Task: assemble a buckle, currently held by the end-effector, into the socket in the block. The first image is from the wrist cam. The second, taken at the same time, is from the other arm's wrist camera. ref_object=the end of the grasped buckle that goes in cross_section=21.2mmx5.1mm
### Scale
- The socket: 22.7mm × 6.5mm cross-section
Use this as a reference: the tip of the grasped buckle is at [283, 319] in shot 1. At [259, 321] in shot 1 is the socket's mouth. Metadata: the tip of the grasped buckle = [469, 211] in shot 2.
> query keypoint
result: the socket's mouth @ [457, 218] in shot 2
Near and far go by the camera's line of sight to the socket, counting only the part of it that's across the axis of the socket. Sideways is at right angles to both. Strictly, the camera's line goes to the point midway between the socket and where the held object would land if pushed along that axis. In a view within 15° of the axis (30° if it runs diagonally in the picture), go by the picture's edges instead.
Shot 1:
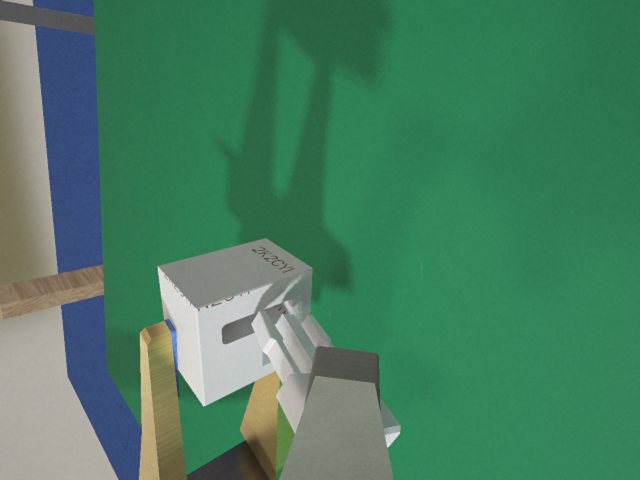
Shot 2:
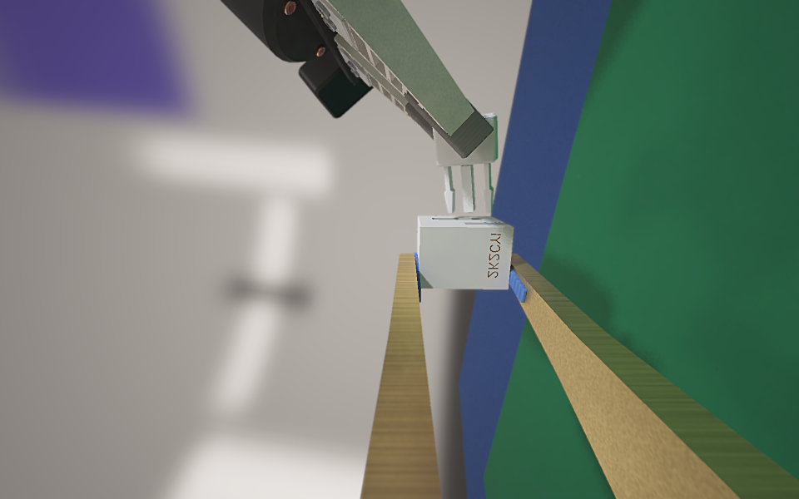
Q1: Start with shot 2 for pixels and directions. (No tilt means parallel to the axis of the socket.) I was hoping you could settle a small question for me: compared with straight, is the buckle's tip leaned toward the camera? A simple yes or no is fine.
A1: No
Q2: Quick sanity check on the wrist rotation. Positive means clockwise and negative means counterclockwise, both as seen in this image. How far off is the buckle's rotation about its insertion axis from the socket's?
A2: 24°
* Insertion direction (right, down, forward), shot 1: [-0.63, -0.35, 0.69]
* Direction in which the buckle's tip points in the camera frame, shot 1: [-0.48, -0.56, 0.68]
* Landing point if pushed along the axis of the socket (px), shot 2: [469, 218]
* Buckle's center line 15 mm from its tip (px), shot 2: [467, 178]
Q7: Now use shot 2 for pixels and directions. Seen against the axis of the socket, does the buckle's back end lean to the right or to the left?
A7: Left
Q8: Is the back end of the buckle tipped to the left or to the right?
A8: left
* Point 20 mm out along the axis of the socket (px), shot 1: [302, 361]
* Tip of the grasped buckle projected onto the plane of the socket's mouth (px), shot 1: [276, 313]
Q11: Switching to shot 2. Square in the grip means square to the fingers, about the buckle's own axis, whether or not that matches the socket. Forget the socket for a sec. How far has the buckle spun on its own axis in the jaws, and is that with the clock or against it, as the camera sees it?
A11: 24 degrees with the clock
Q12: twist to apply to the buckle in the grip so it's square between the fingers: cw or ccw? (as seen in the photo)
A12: ccw
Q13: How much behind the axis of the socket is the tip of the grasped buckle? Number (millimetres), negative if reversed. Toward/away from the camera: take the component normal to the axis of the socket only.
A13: 1.2
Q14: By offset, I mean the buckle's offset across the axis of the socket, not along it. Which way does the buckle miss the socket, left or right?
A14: right
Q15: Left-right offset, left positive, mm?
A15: -5.6 mm
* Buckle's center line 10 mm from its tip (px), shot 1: [299, 345]
